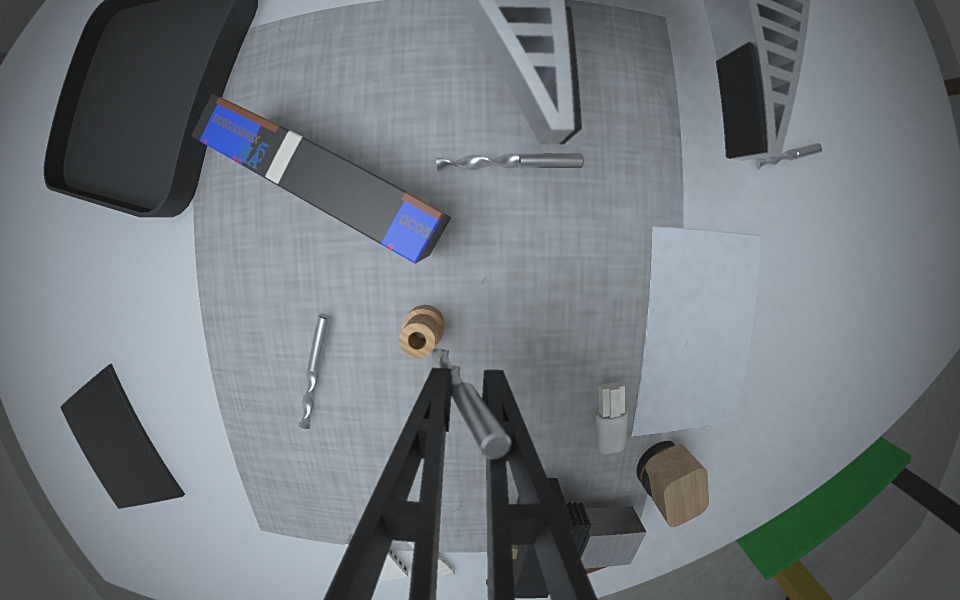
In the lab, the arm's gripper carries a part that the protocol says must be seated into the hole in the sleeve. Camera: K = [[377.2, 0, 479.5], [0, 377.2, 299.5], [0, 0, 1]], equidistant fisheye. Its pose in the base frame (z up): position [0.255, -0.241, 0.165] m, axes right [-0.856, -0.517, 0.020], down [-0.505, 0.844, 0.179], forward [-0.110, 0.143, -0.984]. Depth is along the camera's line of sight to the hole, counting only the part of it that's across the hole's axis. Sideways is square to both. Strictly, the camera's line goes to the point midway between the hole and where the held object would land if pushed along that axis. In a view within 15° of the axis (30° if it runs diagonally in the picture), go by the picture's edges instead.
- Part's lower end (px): [439, 352]
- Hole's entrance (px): [416, 340]
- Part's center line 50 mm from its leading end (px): [478, 417]
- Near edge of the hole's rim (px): [419, 332]
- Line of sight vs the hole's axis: 19°
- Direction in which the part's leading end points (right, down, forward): [-0.28, -0.18, 0.94]
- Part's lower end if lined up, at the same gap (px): [412, 350]
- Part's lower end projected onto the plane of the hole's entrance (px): [442, 342]

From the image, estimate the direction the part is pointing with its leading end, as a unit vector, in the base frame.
[0.22, 0.13, -0.97]

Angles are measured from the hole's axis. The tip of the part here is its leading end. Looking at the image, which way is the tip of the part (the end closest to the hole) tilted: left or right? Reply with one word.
left

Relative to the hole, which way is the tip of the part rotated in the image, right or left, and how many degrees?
Left, 14 degrees

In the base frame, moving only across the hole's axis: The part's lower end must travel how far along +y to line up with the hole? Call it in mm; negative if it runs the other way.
+4.4

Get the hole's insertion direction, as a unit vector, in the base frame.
[0.00, 0.00, -1.00]

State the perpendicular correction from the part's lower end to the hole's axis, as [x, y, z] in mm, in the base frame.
[8.8, 4.4, 0.0]
